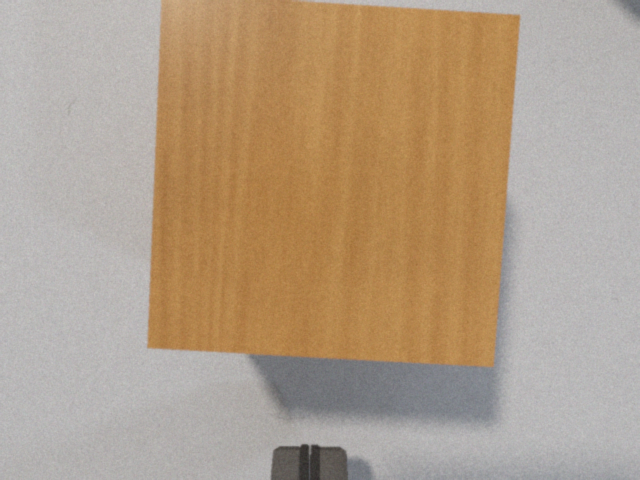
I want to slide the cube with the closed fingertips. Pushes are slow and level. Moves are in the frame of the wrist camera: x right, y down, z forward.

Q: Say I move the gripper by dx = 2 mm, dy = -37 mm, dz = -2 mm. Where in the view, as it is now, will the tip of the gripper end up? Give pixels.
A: (321, 278)

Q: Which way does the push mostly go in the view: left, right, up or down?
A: up

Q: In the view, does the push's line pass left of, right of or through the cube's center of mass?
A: Through it

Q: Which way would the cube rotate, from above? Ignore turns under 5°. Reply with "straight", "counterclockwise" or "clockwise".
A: straight

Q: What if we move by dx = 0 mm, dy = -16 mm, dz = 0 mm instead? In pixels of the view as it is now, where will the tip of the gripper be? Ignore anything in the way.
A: (309, 380)

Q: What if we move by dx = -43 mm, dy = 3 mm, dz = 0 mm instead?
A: (98, 474)

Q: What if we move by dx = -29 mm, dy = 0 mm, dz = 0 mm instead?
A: (167, 458)
